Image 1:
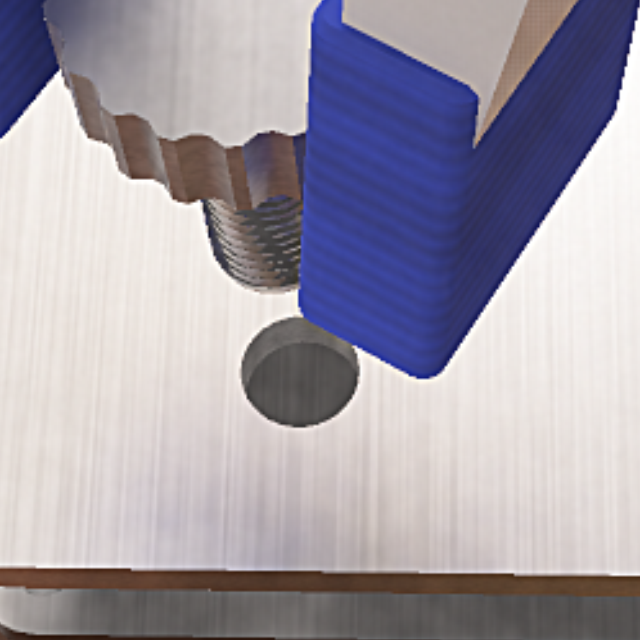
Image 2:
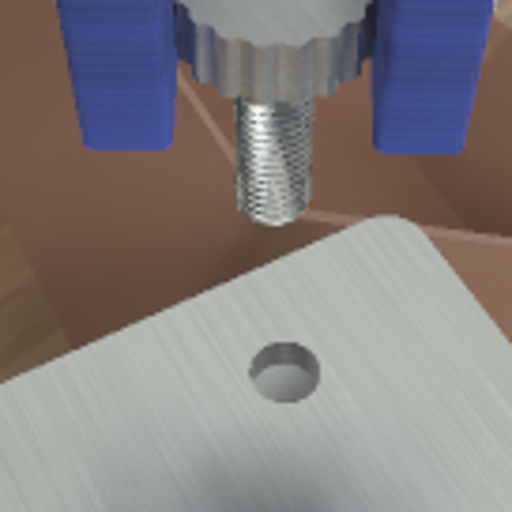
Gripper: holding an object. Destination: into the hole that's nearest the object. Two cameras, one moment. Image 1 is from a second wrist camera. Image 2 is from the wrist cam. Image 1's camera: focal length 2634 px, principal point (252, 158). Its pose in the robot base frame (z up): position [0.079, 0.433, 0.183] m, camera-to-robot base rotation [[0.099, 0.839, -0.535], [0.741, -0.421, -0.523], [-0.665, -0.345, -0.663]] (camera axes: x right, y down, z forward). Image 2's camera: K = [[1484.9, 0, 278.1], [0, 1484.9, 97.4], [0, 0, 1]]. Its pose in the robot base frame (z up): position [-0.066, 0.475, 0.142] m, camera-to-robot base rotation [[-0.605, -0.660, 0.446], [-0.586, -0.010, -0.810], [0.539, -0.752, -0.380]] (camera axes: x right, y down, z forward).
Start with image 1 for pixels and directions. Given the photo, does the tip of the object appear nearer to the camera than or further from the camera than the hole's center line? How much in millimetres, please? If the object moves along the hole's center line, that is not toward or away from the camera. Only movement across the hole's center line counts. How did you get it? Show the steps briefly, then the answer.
Image 1: leading end at (274, 237), hole at (299, 371)
Image 2: leading end at (272, 197), hole at (284, 372)
Let g be the gap along the axis, d the offset away from image 1's camera, and s the offset to the right in image 1
s ≈ -0.2 mm
In image 1 it looks 8.3 mm out along the axis: 0.36 g + 0.93 d = 8.3
In image 2 it looks 18.1 mm out along the axis: 0.53 g - 0.64 d - 0.56 s = 18.1
Solving: g = 30.5 mm, d = -2.9 mm
Final answer: 2.9 mm nearer
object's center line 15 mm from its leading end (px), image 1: (257, 128)
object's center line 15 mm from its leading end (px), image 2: (274, 101)
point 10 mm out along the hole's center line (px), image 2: (286, 325)
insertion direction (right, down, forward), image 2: [-0.01, 0.67, 0.74]
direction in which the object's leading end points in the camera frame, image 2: [-0.01, 0.67, 0.74]
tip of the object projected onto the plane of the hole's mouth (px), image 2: (270, 354)
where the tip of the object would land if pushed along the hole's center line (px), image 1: (302, 409)
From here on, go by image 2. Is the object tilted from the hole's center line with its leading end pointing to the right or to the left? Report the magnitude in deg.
0°
